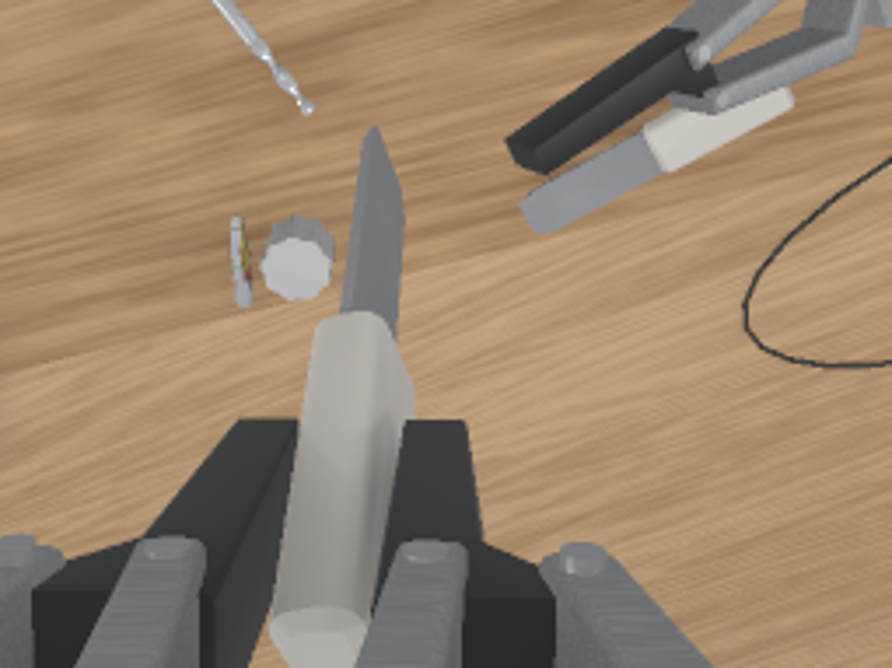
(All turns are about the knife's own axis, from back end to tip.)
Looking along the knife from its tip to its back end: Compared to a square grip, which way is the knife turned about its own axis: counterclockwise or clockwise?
Clockwise
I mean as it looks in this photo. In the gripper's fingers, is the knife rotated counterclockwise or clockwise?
Counterclockwise
